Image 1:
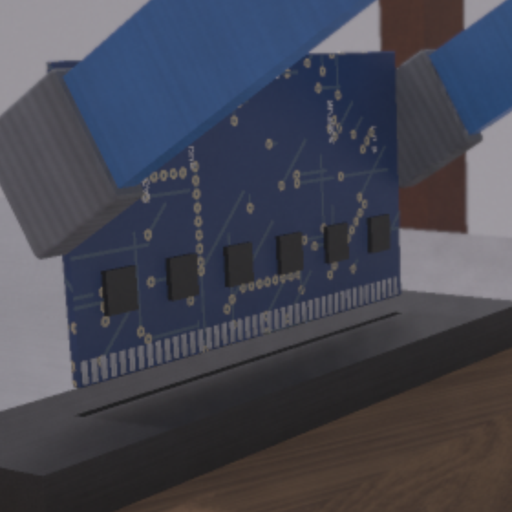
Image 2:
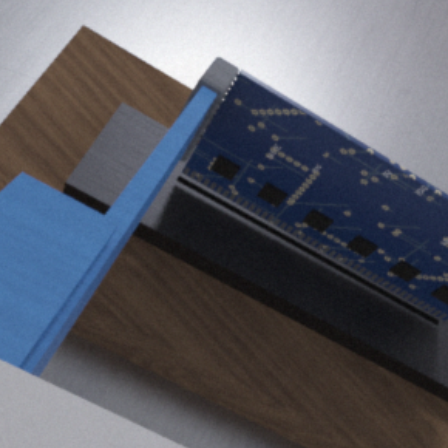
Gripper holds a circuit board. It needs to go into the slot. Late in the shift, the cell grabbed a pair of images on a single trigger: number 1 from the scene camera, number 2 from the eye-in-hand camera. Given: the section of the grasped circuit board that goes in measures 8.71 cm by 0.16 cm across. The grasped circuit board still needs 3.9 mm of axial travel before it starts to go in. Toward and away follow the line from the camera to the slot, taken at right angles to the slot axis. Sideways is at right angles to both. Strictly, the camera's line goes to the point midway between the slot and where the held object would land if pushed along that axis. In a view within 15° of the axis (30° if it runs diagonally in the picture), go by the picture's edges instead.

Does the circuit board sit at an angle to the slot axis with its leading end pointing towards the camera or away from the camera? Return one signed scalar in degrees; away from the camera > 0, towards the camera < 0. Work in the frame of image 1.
-1
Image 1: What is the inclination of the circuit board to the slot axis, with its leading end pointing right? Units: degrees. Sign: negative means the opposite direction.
0
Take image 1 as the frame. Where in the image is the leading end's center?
[260, 334]
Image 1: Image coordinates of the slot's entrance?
[262, 356]
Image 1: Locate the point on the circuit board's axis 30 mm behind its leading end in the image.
[252, 161]
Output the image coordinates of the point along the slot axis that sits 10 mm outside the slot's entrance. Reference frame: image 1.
[259, 300]
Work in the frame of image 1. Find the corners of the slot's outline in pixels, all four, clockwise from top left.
[82, 412], [390, 313], [398, 314], [92, 414]
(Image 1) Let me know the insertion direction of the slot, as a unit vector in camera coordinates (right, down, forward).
[0.01, 0.97, 0.25]
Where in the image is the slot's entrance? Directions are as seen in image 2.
[313, 253]
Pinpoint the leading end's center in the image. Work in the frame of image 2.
[319, 248]
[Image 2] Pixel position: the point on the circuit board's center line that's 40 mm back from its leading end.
[388, 184]
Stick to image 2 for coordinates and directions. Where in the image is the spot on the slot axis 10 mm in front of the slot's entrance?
[328, 240]
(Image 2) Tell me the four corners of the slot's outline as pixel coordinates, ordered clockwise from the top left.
[184, 178], [434, 317], [433, 323], [181, 183]
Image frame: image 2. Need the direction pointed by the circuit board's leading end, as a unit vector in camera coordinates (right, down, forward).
[-0.45, 0.43, 0.78]
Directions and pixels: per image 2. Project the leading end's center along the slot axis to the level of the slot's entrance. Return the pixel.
[313, 253]
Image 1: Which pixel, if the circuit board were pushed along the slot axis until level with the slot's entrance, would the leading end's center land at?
[261, 356]
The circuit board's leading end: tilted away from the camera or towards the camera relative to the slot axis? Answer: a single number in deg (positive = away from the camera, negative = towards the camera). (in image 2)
0
